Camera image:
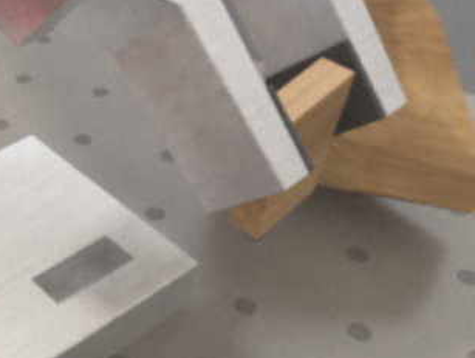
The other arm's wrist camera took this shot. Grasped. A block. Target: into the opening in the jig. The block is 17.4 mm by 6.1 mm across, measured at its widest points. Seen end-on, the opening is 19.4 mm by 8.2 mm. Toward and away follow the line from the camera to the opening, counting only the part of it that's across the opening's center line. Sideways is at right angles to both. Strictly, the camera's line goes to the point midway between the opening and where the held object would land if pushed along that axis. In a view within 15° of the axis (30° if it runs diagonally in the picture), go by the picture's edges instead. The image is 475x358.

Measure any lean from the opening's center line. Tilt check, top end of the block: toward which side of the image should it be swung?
Right
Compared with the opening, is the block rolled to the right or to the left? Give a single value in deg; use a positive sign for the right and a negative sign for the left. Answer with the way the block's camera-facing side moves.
3
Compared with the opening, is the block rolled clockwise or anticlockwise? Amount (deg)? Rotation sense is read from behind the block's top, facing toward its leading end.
3° anticlockwise
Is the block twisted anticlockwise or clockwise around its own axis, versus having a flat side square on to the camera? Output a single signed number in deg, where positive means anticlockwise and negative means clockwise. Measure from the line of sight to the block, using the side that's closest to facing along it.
-26
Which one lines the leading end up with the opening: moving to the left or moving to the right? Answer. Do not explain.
Left
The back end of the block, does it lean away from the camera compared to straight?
No
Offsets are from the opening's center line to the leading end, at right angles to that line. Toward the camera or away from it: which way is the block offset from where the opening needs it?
Away
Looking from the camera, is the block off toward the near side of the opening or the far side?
Far side
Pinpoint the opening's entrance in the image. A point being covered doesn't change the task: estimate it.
[83, 268]
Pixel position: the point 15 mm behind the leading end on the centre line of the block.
[288, 149]
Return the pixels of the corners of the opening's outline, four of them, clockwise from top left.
[30, 279], [105, 234], [134, 258], [59, 305]
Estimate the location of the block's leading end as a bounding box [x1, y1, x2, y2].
[229, 175, 313, 240]
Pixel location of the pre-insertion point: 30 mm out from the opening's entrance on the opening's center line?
[100, 142]
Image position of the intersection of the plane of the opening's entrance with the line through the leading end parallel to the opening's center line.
[262, 230]
